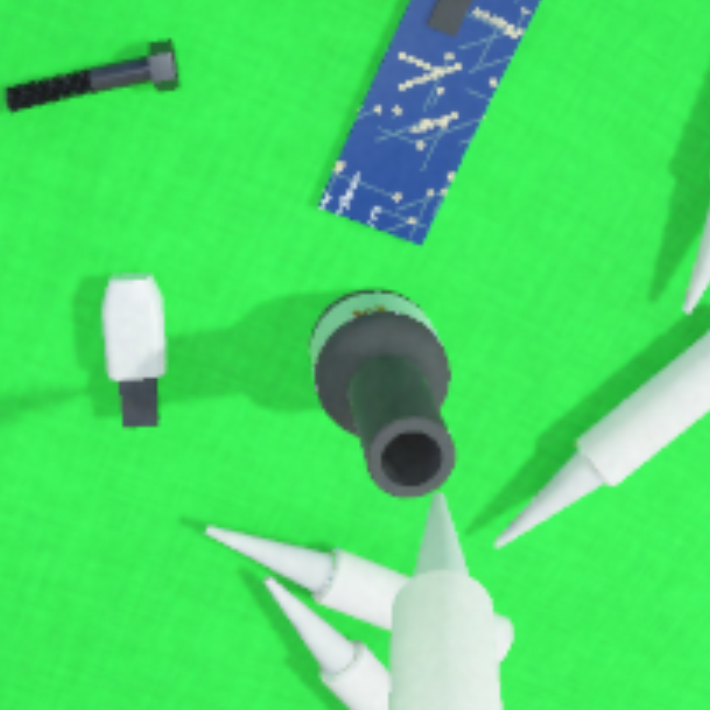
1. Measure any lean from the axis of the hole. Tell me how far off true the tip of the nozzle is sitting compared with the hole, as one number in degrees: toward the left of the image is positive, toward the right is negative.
-9°
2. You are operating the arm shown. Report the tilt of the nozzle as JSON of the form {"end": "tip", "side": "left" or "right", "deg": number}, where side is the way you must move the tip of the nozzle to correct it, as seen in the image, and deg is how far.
{"end": "tip", "side": "left", "deg": 9}
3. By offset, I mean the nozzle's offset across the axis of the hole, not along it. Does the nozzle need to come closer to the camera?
Yes.
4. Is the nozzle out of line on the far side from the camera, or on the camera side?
On the far side from the camera, 2.6 mm.
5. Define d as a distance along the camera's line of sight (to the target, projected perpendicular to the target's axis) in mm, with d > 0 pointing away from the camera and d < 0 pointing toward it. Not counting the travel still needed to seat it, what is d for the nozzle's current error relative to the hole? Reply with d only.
2.6
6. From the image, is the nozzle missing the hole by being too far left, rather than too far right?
No
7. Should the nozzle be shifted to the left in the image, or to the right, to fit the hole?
It should be shifted to the left.
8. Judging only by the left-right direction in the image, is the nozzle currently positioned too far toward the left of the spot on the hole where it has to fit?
No
